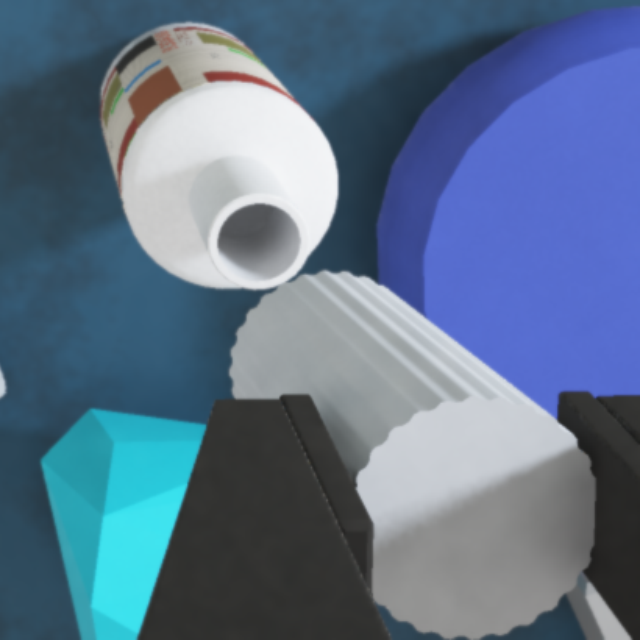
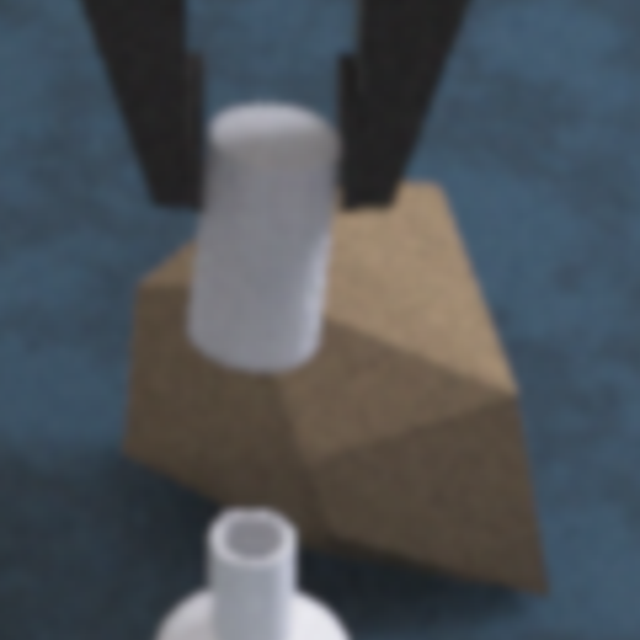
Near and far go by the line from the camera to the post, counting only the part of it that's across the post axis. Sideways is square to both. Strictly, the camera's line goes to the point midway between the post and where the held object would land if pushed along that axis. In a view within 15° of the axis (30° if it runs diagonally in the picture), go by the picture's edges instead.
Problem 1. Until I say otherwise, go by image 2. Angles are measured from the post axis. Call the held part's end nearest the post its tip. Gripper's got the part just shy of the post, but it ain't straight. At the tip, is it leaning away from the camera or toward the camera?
Toward
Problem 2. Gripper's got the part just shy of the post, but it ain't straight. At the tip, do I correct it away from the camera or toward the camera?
Away
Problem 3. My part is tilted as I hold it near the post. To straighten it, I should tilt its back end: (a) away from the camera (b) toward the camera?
b
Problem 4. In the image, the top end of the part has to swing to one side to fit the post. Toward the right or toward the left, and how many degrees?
Toward the left, 6°
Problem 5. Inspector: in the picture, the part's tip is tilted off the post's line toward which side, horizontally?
Left
